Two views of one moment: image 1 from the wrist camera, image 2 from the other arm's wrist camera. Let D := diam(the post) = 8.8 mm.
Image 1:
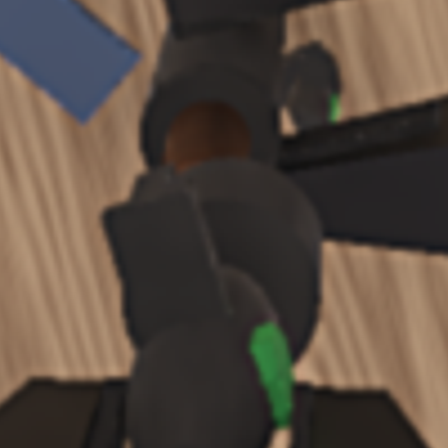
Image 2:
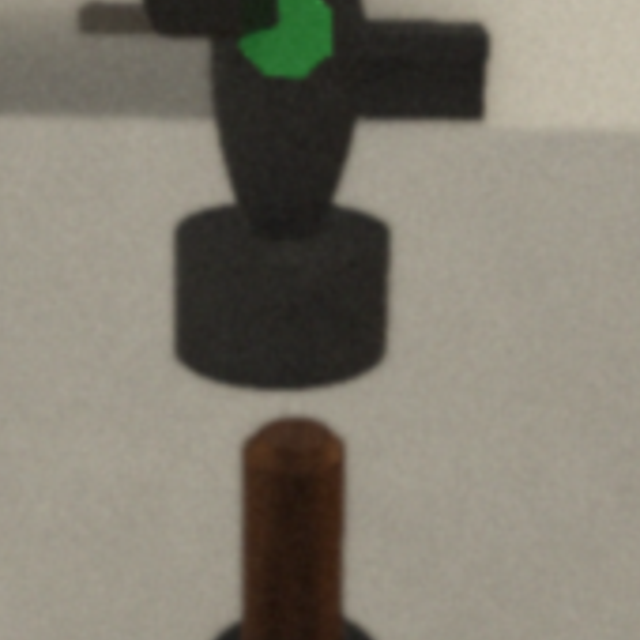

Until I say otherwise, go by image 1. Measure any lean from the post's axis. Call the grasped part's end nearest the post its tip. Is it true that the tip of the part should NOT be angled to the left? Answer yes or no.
no
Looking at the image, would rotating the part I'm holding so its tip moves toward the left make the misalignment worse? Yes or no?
No
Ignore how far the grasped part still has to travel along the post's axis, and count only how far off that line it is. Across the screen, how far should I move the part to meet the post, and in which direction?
3.4 mm to the left
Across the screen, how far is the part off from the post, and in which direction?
3.4 mm to the right
